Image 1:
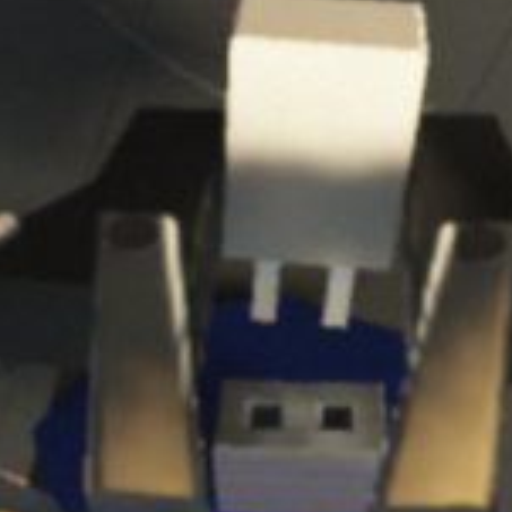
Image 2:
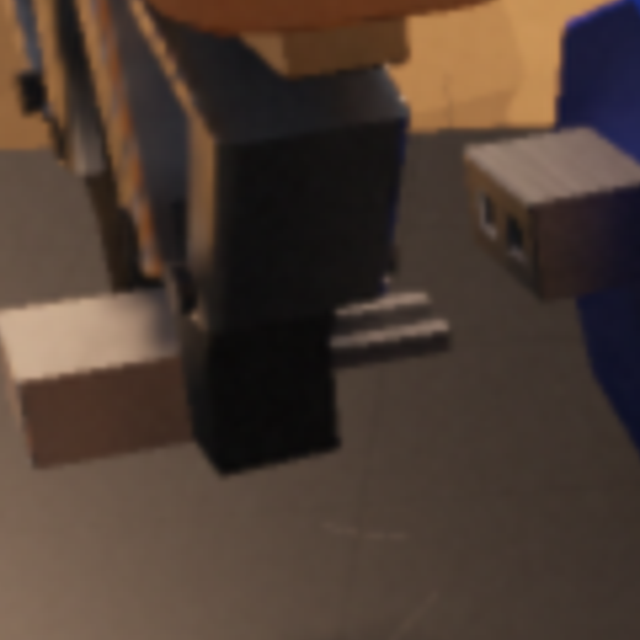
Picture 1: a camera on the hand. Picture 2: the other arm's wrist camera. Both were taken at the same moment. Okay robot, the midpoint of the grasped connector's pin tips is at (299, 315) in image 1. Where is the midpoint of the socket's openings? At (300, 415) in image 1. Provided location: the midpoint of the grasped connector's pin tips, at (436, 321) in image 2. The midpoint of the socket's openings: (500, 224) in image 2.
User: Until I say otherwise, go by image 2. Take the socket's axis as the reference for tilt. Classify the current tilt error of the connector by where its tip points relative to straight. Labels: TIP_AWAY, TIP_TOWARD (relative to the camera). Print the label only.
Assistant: TIP_TOWARD

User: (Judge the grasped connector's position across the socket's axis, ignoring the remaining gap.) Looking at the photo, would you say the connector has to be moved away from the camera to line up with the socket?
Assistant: No

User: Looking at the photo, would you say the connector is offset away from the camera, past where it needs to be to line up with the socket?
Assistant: Yes

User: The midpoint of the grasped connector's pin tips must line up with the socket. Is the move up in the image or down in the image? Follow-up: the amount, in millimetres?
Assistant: up, 8.2 mm

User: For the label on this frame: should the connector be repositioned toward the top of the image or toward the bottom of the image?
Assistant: Top

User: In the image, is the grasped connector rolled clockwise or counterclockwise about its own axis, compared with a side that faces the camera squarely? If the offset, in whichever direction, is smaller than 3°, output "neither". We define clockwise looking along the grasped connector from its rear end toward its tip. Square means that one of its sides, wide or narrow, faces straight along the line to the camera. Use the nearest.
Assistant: clockwise
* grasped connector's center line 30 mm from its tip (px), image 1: (322, 103)
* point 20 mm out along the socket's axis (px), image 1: (301, 293)
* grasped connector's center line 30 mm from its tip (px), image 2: (119, 372)
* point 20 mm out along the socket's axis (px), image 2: (300, 263)
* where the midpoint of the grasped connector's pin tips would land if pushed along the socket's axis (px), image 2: (510, 305)
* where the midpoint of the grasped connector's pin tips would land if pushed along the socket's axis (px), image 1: (299, 358)
